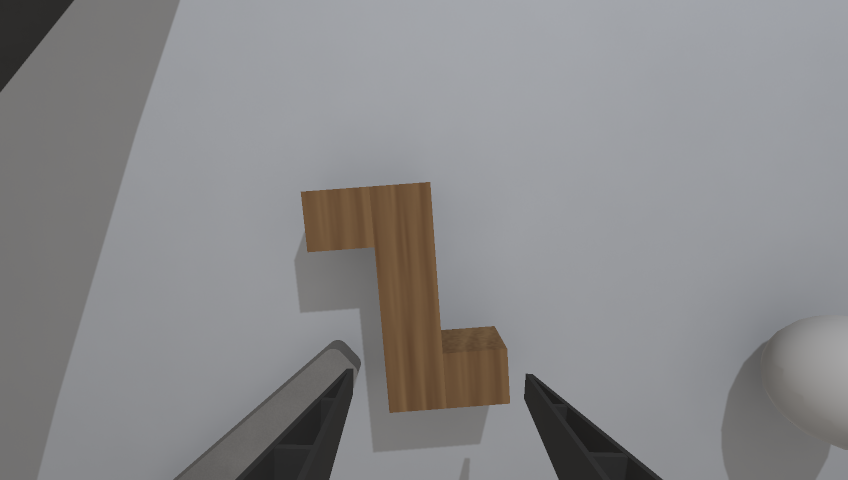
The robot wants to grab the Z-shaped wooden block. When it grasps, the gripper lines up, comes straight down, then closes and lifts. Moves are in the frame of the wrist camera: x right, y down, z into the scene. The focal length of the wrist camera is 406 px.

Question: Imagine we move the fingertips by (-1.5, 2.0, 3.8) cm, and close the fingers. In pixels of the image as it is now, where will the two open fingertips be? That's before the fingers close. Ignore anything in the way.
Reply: (334, 395) and (470, 399)

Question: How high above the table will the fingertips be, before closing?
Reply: 1.7 cm

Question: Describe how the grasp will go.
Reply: A finger hits the Z-shaped wooden block on the way in.
